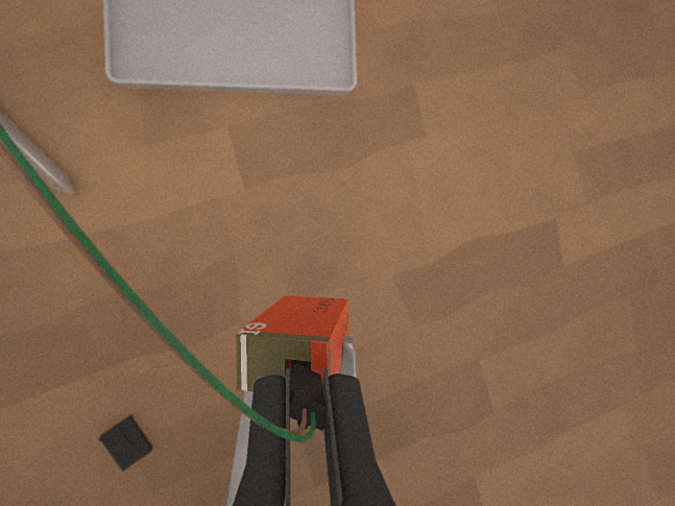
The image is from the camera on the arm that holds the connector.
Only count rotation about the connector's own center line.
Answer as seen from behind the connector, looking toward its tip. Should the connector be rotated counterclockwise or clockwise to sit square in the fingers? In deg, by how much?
23° counterclockwise
